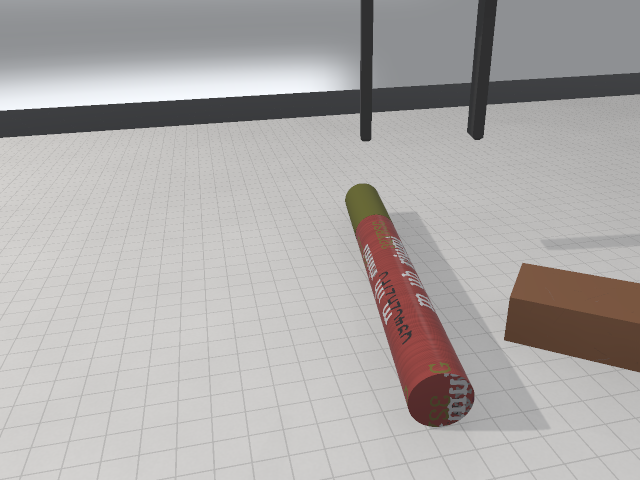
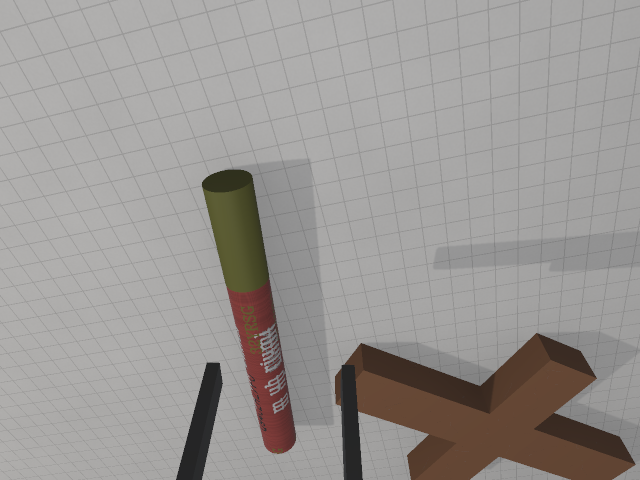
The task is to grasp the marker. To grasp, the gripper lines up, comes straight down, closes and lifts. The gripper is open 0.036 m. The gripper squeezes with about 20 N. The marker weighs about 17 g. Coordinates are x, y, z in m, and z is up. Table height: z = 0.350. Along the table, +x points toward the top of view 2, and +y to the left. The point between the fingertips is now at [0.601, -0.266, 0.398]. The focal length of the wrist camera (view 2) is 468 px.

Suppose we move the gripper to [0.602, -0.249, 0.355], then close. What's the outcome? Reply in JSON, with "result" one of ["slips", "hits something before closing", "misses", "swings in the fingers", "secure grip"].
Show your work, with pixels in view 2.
Open fingertips: [196, 279] and [292, 280]
Their height above the table: 0.005 m
Way in: clear.
The fingers overlap it by 0.011 m from their tips.
Width at the pads: 0.016 m
Once gripped, the pads press on it head-on.
Weight: about 17 g
Center of mass: [258, 335], 0.028 m horizontally from the middle of where it's gripped
The pads can hold that.
Answer: {"result": "secure grip"}
